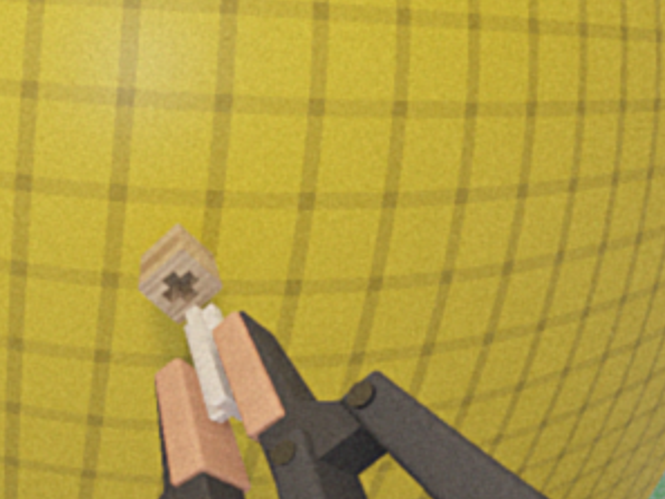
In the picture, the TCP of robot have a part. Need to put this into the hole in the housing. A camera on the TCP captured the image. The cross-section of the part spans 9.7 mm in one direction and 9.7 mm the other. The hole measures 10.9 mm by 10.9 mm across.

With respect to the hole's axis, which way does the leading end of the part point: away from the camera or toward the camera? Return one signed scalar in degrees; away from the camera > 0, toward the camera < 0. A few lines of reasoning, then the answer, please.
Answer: Leading end at x=201, y=316
30 mm back along its center line: x=225, y=388
If it were straight, that would be at x=211, y=376
The difference has a component of 15.5 px away from the camera
At about 3.47 px/mm, that's 15.5 / 3.47 = 4.5 mm
Its rear end leans asin(4.5 / 30) = 9° that way, so its leading end points toward the camera
Answer: -9
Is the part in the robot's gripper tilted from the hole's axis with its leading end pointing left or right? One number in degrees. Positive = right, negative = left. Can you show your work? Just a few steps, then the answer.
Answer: Leading end at x=201, y=316
30 mm back along its center line: x=225, y=388
If it were straight, that would be at x=211, y=376
The difference has a component of 12.9 px right
At about 4.65 px/mm, that's 12.9 / 4.65 = 2.8 mm
Its rear end leans asin(2.8 / 30) = 5° that way, so its leading end points left
Answer: -5
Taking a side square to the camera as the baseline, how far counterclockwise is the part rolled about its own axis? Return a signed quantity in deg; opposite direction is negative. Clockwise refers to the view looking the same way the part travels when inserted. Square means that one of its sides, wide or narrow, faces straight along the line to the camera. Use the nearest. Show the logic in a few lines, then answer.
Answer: Across its leading end, its midline runs from x=189, y=326 to x=213, y=306
Square to the camera, that would run from x=186, y=321 to x=216, y=311
So it's rolled about 27° counterclockwise
Answer: 27
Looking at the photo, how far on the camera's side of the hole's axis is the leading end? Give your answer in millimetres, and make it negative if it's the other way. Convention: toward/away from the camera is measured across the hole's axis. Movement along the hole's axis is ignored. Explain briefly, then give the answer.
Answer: Leading end at x=201, y=316, hole at x=180, y=287
Gap along the axis ≈ 12.7 mm
Pushed straight in, it lands at x=198, y=297
Its miss has a component of 12.9 px away from the camera
Scale that way ≈ 3.0 px/mm
Offset = 12.9 / 3.0 = 4.3 mm
Answer: -4.3
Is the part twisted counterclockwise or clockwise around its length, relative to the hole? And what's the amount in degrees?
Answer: 0 degrees
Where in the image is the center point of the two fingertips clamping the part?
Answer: x=214, y=358
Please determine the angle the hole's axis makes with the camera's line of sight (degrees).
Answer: 24
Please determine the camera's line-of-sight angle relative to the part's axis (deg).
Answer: 37
